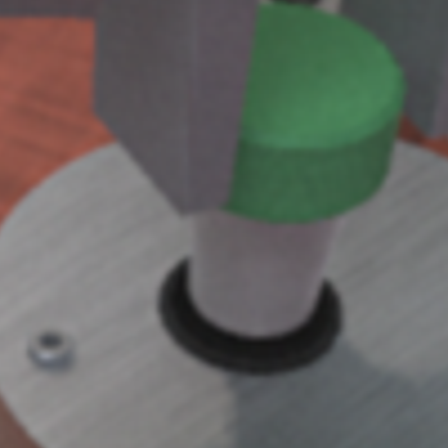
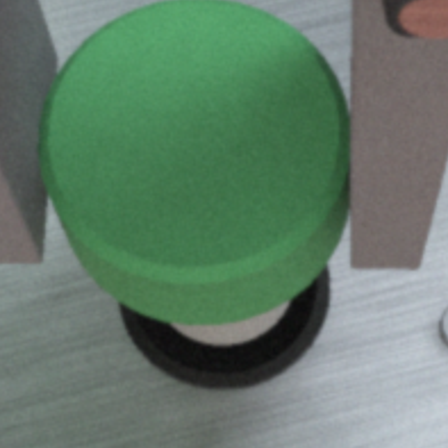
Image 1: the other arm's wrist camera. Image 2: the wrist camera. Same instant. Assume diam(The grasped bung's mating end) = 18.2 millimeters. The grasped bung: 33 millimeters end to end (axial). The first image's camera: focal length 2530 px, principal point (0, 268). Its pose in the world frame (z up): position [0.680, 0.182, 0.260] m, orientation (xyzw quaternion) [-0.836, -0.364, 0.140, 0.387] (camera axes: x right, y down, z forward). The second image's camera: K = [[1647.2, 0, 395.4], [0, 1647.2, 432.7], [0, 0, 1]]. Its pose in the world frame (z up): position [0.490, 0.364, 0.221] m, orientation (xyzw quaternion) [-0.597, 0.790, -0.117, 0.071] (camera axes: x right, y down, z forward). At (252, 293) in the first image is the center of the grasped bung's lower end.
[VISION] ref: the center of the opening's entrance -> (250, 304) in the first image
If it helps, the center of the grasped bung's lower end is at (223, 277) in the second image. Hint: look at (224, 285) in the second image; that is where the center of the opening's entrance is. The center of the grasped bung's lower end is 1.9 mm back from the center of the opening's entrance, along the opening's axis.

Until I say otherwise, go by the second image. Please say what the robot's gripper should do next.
It's lined up and straight, so guide it straight in.
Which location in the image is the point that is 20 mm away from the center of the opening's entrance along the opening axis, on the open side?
(207, 205)
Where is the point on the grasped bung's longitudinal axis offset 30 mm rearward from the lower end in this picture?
(197, 145)
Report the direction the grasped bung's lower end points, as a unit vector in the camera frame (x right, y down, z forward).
[-0.03, 0.27, 0.96]
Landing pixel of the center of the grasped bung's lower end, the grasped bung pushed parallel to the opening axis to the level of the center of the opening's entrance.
(225, 284)
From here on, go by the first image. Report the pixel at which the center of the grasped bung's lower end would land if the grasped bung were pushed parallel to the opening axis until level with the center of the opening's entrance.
(250, 305)
